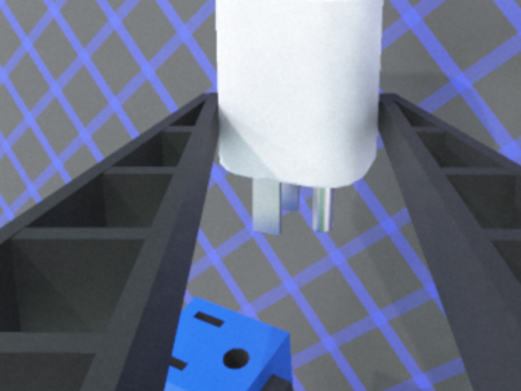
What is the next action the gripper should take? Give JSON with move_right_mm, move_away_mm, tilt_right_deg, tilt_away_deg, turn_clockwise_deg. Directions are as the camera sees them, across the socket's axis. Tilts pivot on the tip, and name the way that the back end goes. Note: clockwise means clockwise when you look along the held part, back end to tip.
{"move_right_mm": -20.6, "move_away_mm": -25.4, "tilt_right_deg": -4, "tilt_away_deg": -7, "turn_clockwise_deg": 10}
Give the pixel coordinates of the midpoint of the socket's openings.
(211, 348)
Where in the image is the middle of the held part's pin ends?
(297, 224)
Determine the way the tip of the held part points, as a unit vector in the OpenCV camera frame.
[0.00, 0.97, 0.26]
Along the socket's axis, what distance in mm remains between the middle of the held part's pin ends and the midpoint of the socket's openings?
9 mm
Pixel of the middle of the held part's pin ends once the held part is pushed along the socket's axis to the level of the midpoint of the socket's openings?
(299, 257)
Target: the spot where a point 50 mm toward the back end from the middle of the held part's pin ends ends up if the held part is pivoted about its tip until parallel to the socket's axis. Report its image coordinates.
(287, 17)
